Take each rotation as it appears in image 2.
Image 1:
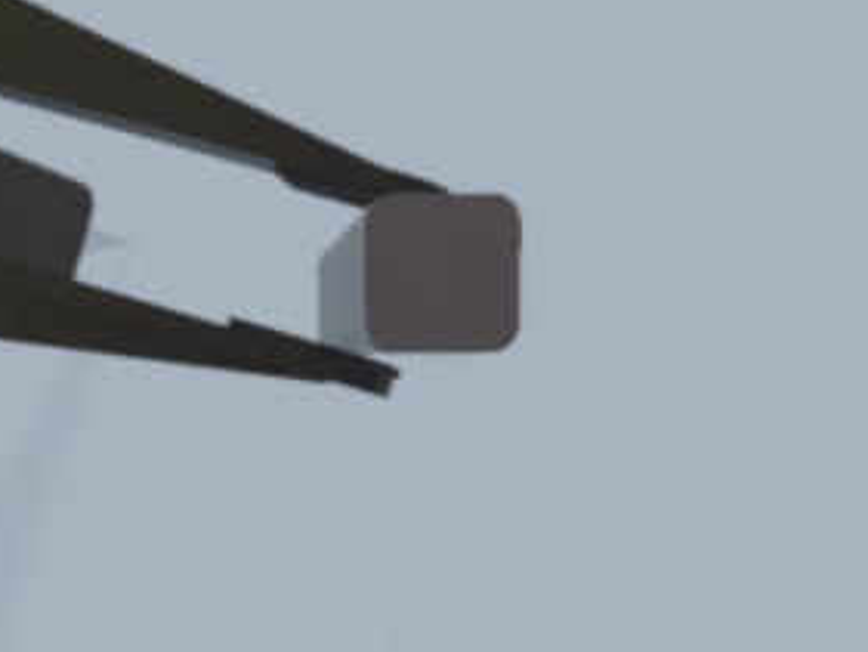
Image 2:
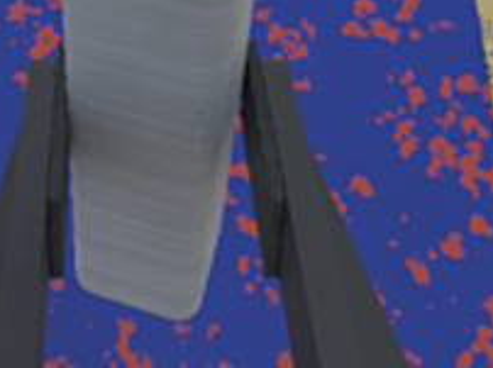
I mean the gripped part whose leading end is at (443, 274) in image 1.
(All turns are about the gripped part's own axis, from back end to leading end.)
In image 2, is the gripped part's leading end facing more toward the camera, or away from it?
away
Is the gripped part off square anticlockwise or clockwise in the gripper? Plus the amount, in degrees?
18.0° clockwise
